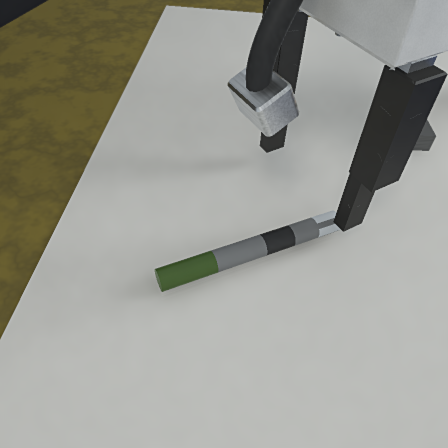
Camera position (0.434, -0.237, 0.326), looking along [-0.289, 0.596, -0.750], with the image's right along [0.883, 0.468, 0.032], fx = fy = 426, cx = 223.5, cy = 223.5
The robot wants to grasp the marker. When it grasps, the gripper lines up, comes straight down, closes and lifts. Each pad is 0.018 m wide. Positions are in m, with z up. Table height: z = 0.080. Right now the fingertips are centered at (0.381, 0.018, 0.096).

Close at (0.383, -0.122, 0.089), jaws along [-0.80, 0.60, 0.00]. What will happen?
A finger hits the marker on the way in.
